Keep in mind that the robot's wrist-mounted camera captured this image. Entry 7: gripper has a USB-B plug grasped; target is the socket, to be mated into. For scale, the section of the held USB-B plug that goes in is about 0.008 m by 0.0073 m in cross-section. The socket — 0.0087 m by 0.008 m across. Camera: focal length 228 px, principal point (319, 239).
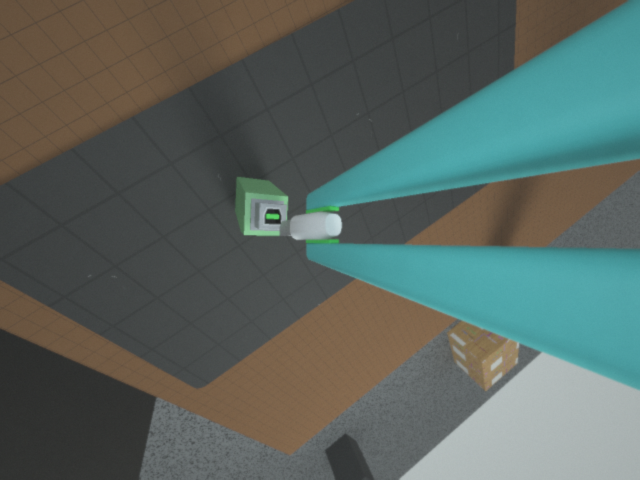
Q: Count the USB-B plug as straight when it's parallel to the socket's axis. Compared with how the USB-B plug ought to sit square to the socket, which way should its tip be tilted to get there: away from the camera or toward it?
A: Away from the camera
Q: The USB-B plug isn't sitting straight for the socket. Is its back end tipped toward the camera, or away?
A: Away
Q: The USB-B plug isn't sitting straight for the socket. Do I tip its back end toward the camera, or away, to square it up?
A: Toward
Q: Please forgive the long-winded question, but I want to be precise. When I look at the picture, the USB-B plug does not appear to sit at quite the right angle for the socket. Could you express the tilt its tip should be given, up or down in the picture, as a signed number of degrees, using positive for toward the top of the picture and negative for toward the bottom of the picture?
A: +10°
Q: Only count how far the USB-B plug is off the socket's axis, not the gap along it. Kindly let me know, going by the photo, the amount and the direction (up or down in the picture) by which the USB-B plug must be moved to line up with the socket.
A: Up, 4 mm
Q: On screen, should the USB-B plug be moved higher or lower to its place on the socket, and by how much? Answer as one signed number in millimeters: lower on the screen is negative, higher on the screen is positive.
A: +4 mm
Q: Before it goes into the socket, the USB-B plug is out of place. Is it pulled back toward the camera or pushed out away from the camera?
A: Pushed out
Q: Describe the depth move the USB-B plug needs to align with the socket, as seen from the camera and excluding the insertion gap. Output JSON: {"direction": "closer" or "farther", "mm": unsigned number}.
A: {"direction": "closer", "mm": 6}
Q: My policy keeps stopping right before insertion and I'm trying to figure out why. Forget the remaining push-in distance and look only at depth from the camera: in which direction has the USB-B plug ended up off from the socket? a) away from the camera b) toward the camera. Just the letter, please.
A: a
